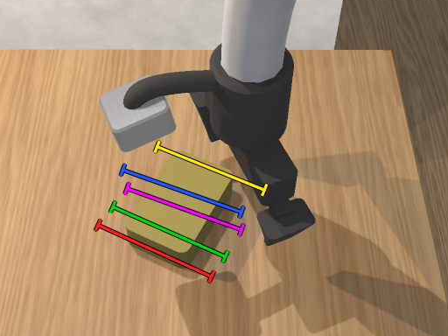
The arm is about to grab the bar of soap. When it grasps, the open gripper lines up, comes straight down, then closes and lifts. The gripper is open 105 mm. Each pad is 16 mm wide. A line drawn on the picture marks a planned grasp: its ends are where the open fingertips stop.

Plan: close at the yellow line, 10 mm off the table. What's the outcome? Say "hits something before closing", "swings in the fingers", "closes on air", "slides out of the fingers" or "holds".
slides out of the fingers
